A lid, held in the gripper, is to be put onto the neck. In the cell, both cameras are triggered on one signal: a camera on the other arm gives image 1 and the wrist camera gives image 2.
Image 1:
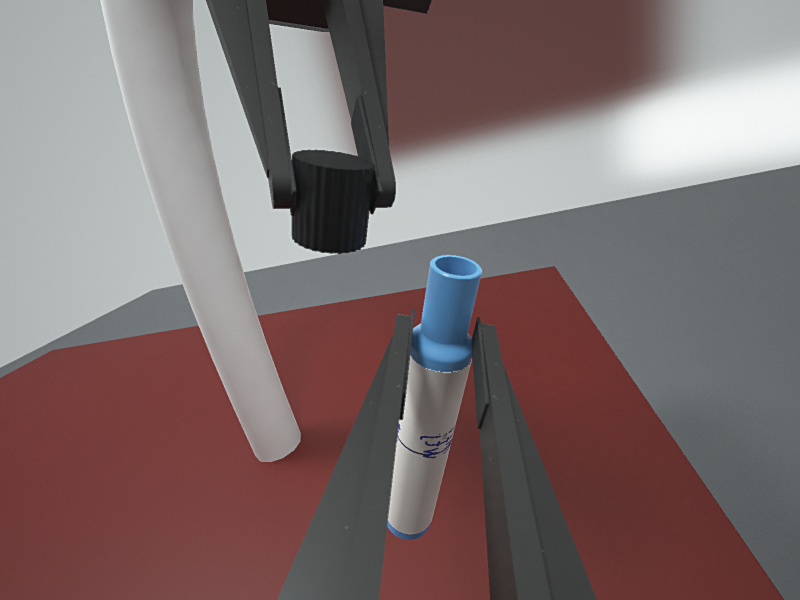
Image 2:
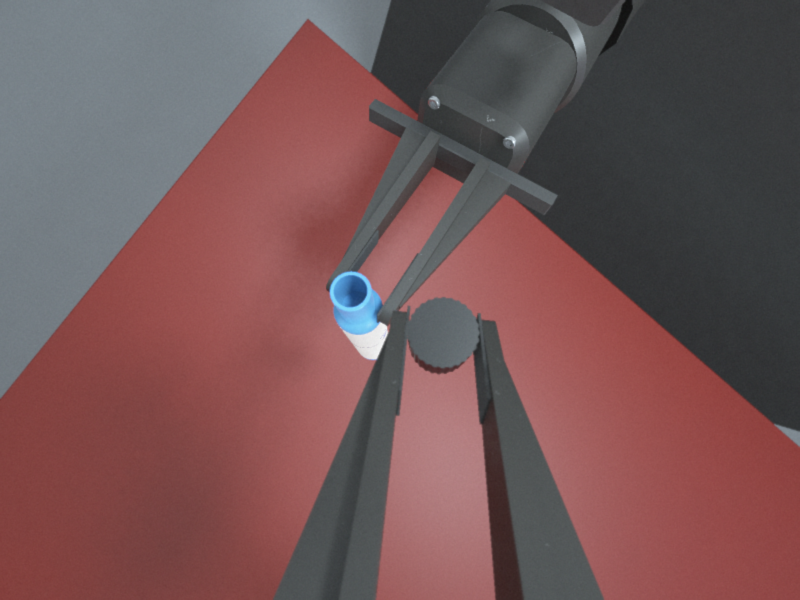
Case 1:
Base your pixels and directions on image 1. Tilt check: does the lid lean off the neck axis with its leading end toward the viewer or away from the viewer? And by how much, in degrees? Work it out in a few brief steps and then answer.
If it were straight, the lid would be seen about 67° from end-on
It's seen about 68° from end-on
Its tail end leans 68 - 67 = 1° away from the viewer, so its leading end points toward the viewer
Answer: 1° toward
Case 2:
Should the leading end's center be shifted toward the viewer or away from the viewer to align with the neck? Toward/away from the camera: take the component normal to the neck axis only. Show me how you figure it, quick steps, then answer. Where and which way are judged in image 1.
Image 1: leading end at (329, 238), neck at (456, 265)
Image 2: leading end at (439, 343), neck at (350, 291)
Let g be the gap along the axis, d the offset away from image 1's camera, and s the offset to the right in image 1
s ≈ -32.3 mm
In image 1 it looks 1.1 mm out along the axis: 0.91 g + 0.41 d + 0.07 s = 1.1
In image 2 it looks 18.2 mm across the axis (right is positive): -0.78 d - 0.63 s = 18.2
Solving: g = 2.5 mm, d = 2.8 mm
Answer: toward
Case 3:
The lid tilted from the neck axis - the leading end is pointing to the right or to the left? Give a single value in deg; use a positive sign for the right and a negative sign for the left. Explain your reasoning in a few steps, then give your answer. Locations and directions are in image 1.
Leading end at (329, 238)
10 mm back along its center line: (331, 199)
If it were straight, that would be at (329, 199)
The difference has a component of 2.0 px to the right
At about 4.26 px/mm, that's 2.0 / 4.26 = 0.5 mm
Its tail end leans asin(0.5 / 10) = 3° that way, so its leading end points to the left
Answer: -3
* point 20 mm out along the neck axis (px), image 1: (471, 186)
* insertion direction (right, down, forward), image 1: [-0.11, 0.85, 0.51]
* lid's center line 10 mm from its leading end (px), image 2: (441, 337)
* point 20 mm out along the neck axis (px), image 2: (341, 269)
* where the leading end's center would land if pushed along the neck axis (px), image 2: (438, 344)
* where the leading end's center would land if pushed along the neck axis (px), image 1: (329, 248)
